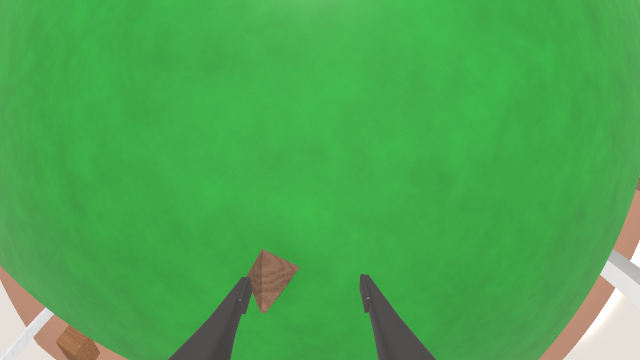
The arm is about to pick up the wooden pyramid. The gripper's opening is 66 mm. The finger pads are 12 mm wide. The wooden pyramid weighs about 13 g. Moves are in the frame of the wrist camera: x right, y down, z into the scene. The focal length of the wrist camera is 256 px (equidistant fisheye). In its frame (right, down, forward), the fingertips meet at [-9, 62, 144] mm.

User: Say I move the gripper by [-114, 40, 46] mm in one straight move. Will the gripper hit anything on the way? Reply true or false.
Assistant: true

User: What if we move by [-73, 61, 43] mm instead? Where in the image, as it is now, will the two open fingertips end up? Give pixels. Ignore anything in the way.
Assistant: [192, 318] and [261, 325]

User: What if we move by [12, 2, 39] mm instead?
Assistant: [280, 266] and [367, 263]
